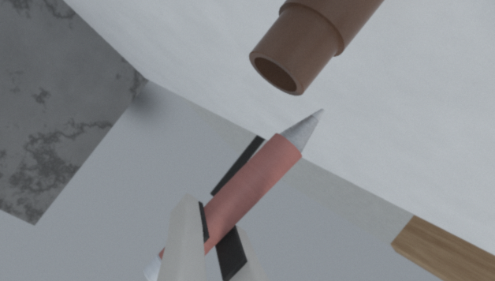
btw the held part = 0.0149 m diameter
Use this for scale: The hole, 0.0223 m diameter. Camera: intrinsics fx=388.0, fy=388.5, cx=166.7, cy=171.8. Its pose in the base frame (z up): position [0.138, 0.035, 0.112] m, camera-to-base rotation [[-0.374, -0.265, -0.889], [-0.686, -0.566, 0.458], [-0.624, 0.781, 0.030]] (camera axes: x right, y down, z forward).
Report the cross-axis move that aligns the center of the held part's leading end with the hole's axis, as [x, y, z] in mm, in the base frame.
[7.5, 23.7, 0.0]
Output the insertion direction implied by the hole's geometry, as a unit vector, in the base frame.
[0.00, 0.00, -1.00]
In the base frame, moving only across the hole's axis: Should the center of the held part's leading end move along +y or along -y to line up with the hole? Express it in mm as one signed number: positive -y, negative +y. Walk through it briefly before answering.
Move right ≈ -24.9 mm, along [-0.34, -0.94, 0.00]
Move farther from the camera ≈ 0.9 mm, along [-0.94, 0.34, 0.00]
y: -24.9 × -0.94 + 0.9 × 0.34 = 23.7 mm
Answer: -23.7
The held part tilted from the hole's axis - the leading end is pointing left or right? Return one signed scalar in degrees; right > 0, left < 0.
5
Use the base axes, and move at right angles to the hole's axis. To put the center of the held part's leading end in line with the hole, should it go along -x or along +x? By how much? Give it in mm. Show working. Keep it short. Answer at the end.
Move right ≈ -24.9 mm, along [-0.34, -0.94, 0.00]
Move farther from the camera ≈ 0.9 mm, along [-0.94, 0.34, 0.00]
x: -24.9 × -0.34 + 0.9 × -0.94 = 7.6 mm
Answer: +x, 7.6 mm
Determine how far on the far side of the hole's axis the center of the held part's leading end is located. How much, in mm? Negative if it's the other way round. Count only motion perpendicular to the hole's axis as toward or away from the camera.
-0.9
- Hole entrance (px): (275, 74)
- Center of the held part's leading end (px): (323, 109)
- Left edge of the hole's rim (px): (254, 59)
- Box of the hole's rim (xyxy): [254, 57, 296, 91]
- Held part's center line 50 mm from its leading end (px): (239, 195)
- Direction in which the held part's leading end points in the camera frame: [0.69, -0.72, -0.06]
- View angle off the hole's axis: 71 deg
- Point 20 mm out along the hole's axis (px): (245, 111)
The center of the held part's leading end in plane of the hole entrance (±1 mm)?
Yes
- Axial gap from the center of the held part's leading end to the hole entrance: 0.2 mm
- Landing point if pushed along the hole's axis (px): (323, 109)
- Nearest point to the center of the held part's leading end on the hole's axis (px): (274, 75)
